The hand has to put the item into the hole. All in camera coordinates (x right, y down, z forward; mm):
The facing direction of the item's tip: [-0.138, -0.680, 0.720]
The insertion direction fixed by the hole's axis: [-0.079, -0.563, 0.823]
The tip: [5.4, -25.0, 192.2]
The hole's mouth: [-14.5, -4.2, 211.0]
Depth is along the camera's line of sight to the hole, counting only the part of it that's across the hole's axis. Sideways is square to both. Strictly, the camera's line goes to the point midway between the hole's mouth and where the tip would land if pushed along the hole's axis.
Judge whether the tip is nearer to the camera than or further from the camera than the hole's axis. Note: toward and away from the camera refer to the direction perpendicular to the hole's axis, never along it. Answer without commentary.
Nearer
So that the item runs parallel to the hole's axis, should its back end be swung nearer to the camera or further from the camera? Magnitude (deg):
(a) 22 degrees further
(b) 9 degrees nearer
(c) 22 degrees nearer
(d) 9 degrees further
b
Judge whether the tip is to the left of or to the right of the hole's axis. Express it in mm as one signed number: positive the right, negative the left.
22
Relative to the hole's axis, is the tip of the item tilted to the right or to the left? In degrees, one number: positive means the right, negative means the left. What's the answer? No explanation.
-3
